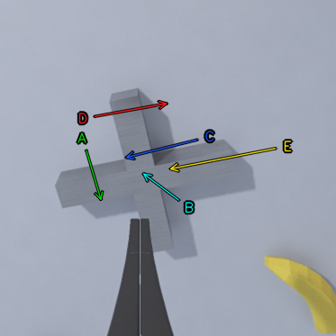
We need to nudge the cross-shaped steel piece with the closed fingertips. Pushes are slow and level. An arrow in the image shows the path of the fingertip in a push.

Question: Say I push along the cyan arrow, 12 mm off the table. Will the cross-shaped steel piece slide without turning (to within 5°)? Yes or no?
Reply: Yes
